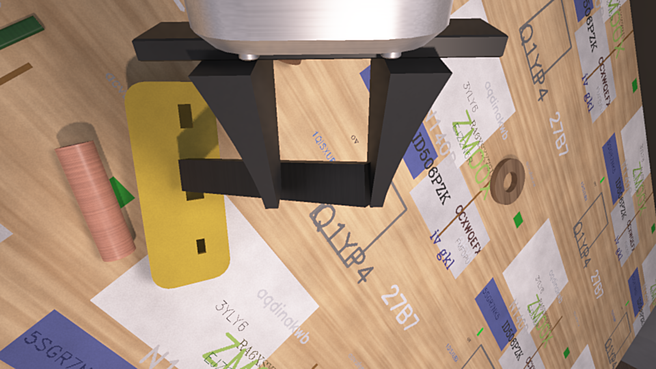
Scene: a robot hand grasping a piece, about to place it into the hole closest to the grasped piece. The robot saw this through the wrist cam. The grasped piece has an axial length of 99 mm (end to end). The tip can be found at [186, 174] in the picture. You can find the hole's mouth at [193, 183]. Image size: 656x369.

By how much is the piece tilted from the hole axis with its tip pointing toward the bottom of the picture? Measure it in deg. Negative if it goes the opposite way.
3
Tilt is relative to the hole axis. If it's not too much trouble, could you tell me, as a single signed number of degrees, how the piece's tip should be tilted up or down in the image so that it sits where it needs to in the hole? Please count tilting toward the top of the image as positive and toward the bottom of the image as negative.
+3°
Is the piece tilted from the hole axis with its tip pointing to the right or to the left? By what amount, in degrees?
32° left
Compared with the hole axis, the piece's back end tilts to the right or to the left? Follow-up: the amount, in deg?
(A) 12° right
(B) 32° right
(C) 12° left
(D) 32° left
B
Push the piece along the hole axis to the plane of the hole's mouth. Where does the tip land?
[182, 170]
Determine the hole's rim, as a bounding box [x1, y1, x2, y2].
[182, 166, 204, 201]
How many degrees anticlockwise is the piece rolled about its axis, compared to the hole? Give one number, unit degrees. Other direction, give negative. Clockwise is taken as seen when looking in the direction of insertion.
-1
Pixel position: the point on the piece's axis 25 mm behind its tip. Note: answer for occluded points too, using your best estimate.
[221, 176]
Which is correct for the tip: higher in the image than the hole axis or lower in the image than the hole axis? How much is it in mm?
7.8 mm higher
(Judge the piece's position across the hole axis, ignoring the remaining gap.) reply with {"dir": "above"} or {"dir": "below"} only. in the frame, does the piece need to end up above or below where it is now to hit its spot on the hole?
{"dir": "below"}
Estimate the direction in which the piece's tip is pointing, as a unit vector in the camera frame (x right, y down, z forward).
[-0.87, -0.05, 0.48]
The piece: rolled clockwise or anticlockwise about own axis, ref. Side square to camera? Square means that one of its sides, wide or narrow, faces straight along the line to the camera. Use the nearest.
anticlockwise
